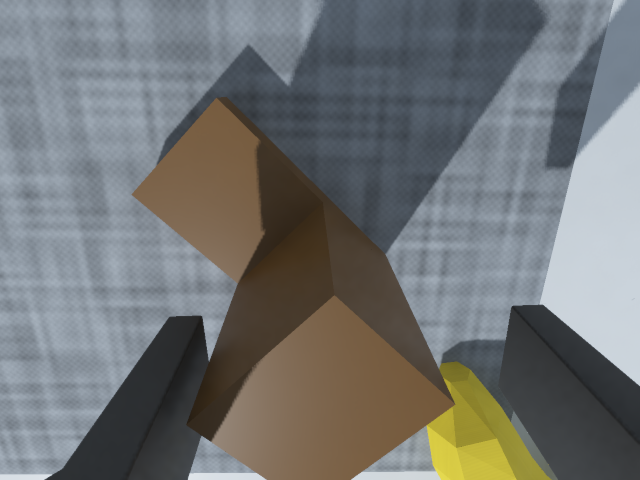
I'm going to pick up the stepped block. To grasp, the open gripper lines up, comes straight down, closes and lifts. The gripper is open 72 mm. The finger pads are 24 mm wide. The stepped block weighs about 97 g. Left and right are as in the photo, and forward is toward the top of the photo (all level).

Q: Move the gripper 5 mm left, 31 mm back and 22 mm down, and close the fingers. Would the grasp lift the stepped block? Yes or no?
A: No
